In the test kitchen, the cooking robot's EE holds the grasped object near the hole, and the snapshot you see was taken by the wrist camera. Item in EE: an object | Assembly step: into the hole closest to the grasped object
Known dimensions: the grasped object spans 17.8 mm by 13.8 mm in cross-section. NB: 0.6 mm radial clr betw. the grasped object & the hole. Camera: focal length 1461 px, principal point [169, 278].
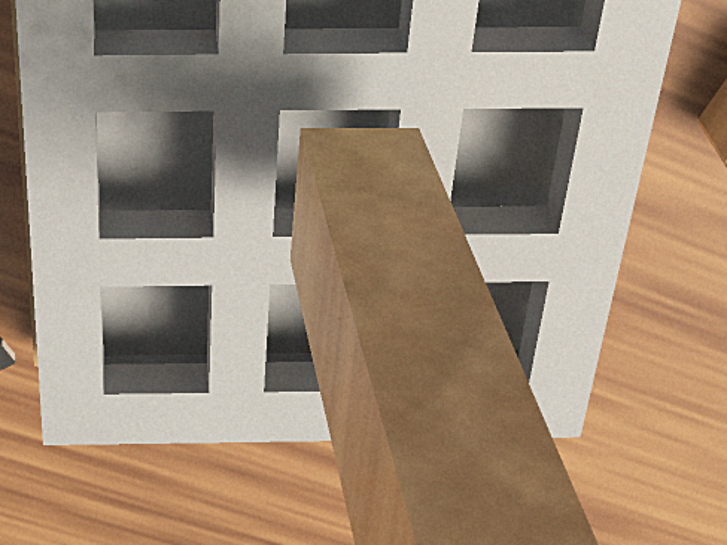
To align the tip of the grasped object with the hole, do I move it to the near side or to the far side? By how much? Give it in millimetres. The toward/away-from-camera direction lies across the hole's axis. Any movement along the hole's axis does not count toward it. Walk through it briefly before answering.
Leading end at [351, 191], hole at [334, 175]
Gap along the axis ≈ 12.0 mm
Pushed straight in, it lands at [339, 139]
Its miss has a component of 33.3 px to the near side
Scale that way ≈ 6.65 px/mm
Offset = 33.3 / 6.65 = 5.0 mm
Final answer: far side, 5.0 mm
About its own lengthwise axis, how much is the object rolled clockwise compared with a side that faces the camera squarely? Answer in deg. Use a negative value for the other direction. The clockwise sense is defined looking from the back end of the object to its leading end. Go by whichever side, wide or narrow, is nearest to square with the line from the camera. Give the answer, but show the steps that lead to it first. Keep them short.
Across its leading end, its midline runs from [302, 191] to [400, 191]
Square to the camera, that would run from [304, 206] to [399, 176]
So it's rolled about 20° clockwise
Final answer: 20
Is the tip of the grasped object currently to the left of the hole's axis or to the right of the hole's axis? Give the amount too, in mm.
right, 1.5 mm
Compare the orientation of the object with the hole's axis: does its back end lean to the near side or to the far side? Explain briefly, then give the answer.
If it were straight, the object would be seen about 34° from end-on
It's seen about 31° from end-on
Its back end leans 34 - 31 = 3° to the near side, so its leading end points to the far side
Final answer: near side
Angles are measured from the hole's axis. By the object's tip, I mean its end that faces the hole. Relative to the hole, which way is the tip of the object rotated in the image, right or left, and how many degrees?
Left, 2 degrees
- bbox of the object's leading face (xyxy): [297, 131, 407, 248]
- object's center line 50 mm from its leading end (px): [437, 460]
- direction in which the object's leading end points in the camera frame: [-0.05, -0.54, 0.84]
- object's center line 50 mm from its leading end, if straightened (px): [421, 487]
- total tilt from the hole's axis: 4°
